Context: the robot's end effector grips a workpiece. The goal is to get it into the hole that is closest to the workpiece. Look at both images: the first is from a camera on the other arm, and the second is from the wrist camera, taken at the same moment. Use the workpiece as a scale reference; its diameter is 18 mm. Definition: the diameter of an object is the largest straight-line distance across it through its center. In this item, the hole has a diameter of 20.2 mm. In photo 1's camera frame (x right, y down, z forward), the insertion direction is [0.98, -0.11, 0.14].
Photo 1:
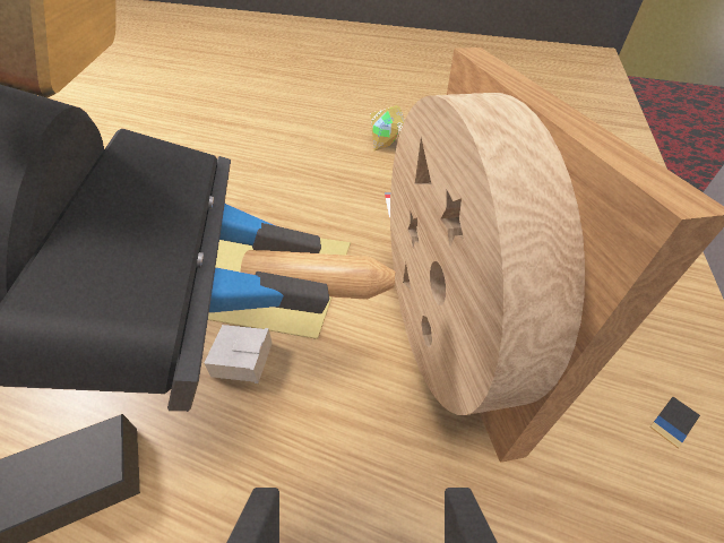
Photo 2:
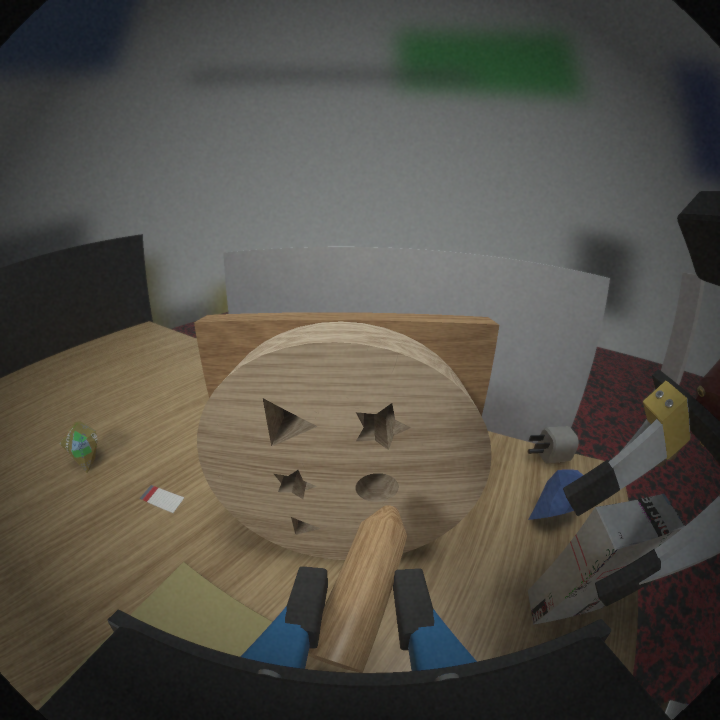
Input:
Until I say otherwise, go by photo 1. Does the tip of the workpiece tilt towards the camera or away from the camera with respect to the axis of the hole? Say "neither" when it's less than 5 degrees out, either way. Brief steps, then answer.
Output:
If it were straight, the workpiece would be seen about 77° from end-on
It's seen about 91° from end-on
Its back end leans 91 - 77 = 14° away from the camera, so its tip points towards the camera
Answer: towards

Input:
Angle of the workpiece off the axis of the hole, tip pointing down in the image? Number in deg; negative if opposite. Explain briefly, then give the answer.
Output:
Tip at (394, 279)
50 mm back along its center line: (278, 272)
If it were straight, that would be at (272, 294)
The difference has a component of 22.1 px up in the image
At about 2.42 px/mm, that's 22.1 / 2.42 = 9.1 mm
Its back end leans asin(9.1 / 50) = 10° that way, so its tip points down in the image
Answer: 10

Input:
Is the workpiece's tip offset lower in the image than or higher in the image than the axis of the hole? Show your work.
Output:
Tip at (394, 279), hole at (437, 283)
Gap along the axis ≈ 21.6 mm
Pushed straight in, it lands at (444, 273)
Its miss has a component of 8.6 px up in the image
Scale that way ≈ 2.29 px/mm
Offset = 8.6 / 2.29 = 3.8 mm
Answer: higher

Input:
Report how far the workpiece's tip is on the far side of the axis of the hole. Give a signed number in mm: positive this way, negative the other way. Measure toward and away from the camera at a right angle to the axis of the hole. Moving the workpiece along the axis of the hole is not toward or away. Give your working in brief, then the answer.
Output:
Photo 1: tip at (394, 279), hole at (437, 283)
Photo 2: tip at (390, 510), hole at (377, 488)
Let g be the gap along the axis, d the offset away from photo 1's camera, and s the offset downward in photo 1
s ≈ -3.8 mm
In photo 1 it looks 17.1 mm out along the axis: 0.94 g + 0.33 d = 17.1
In photo 2 it looks 4.8 mm across the axis (right is positive): -0.73 d + 0.69 s = 4.8
Solving: g = 21.8 mm, d = -10.2 mm
Answer: -10.2
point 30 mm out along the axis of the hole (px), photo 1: (372, 291)
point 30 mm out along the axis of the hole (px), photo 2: (378, 541)
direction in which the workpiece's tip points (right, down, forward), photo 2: [0.31, -0.40, 0.86]
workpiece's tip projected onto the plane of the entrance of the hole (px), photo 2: (387, 473)
